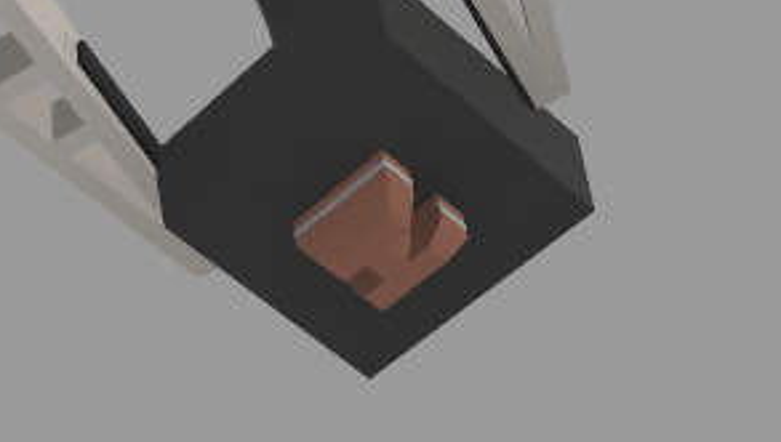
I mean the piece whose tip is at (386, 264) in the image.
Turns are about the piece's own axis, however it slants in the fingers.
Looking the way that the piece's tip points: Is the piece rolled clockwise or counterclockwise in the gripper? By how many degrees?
clockwise, 15 degrees
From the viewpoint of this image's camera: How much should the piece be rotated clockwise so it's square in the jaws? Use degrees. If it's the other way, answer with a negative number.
15
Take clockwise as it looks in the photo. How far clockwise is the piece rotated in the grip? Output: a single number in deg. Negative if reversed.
-15
